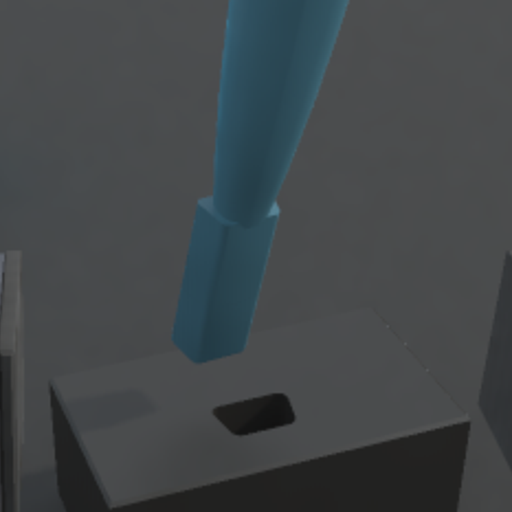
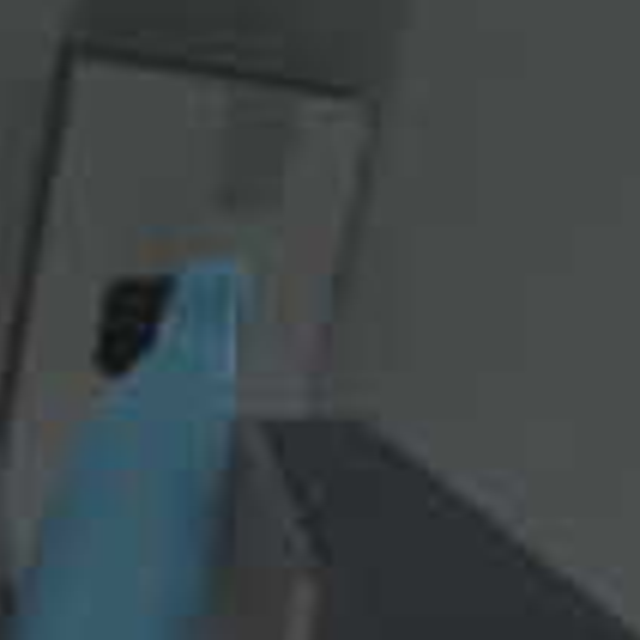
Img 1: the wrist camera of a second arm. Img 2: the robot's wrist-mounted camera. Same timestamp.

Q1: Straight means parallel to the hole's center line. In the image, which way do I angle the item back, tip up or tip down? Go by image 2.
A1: Tip down
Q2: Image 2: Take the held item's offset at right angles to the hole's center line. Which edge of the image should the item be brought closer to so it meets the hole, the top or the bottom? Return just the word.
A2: bottom
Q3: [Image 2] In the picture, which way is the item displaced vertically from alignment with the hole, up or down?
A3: Up
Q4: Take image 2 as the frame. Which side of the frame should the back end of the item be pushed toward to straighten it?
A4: Right
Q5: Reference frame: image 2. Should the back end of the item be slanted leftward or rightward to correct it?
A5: It should be slanted rightward.
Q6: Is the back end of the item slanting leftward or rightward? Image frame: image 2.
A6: It slants leftward.
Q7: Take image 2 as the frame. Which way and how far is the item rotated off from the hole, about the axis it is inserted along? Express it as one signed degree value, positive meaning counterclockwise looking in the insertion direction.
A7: +8°
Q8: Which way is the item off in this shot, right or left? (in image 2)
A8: It's off to the right.
